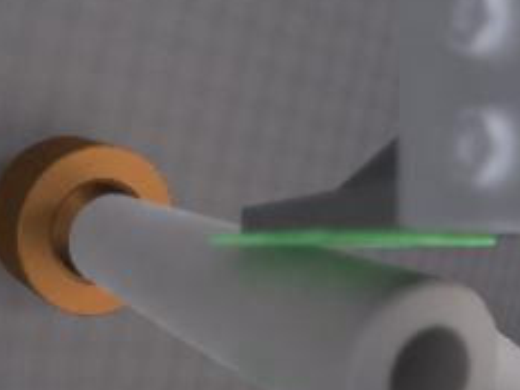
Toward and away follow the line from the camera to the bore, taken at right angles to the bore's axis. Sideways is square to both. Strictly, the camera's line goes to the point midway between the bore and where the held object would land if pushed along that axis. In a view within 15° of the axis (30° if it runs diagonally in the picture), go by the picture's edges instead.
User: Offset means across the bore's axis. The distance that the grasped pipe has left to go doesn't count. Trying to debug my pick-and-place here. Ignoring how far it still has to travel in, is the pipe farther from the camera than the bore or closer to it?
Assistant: Farther
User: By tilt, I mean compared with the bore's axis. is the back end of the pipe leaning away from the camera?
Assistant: no
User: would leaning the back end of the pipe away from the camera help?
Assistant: yes
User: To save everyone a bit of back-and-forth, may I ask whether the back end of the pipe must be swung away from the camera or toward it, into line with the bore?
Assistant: Away
